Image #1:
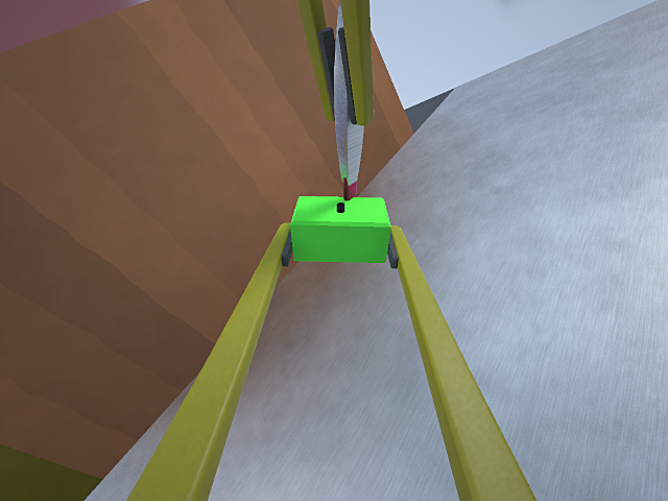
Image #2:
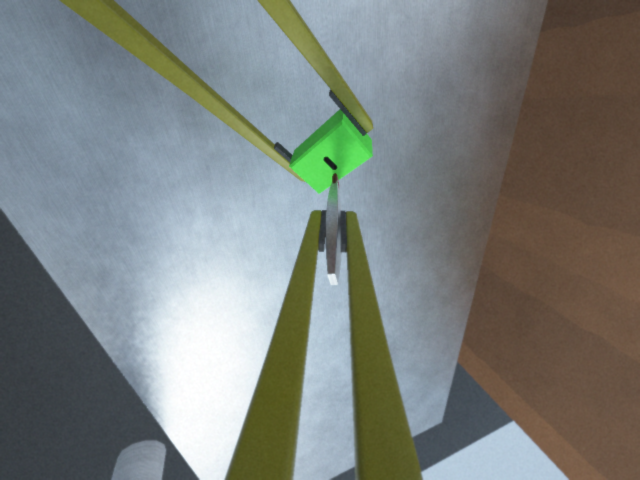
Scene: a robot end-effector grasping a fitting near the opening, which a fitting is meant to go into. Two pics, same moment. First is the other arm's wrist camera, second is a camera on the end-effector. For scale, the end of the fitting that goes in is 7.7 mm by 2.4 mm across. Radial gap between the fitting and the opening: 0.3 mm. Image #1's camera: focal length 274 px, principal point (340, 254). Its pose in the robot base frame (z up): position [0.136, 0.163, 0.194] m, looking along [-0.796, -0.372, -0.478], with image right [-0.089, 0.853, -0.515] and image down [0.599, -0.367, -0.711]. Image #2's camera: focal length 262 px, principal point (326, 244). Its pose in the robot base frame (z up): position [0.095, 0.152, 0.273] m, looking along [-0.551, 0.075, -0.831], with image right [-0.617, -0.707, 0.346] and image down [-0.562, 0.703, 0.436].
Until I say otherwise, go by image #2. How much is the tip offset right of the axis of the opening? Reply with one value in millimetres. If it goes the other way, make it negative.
3.4
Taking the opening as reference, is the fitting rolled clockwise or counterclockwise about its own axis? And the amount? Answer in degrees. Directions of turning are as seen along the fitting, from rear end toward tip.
clockwise, 31°
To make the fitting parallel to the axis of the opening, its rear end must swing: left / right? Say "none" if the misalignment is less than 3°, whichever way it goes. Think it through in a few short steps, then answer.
Tip at (335, 178)
50 mm back along its center line: (333, 262)
If it were straight, that would be at (327, 262)
The difference has a component of 6.2 px right
At about 2.9 px/mm, that's 6.2 / 2.9 = 2.1 mm
Its rear end leans asin(2.1 / 50) = 2° that way, so its tip points left
Answer: none
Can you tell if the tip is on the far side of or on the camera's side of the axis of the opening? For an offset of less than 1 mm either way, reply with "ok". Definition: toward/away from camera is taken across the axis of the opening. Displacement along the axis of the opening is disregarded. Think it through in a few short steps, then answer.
Image #2: tip at (335, 178), opening at (330, 163)
Image #1: tip at (350, 197), opening at (340, 207)
Let g be the gap along the axis, d the offset away from image #2's camera, and s the offset to the right in image #2
s ≈ 3.4 mm
In image #2 it looks 6.6 mm out along the axis: 0.52 g + 0.85 d - 0.02 s = 6.6
In image #1 it looks 3.7 mm out along the axis: 0.89 g + 0.31 d + 0.34 s = 3.7
Solving: g = 0.2 mm, d = 7.7 mm
Answer: far side
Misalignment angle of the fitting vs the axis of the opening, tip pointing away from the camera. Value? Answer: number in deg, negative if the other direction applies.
1
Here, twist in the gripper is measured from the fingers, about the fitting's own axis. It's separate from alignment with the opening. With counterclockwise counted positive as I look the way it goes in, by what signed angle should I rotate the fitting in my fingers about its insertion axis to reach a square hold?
-12°
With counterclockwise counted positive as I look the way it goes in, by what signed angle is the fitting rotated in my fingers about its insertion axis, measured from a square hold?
12°
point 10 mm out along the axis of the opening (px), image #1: (341, 180)
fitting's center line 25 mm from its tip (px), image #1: (350, 125)
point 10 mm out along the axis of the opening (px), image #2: (328, 176)
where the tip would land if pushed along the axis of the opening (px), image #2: (335, 178)
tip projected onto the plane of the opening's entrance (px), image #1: (350, 198)
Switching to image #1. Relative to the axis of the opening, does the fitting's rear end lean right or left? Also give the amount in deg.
left, 2°
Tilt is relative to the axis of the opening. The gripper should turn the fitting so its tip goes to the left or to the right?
So the tip goes to the left.
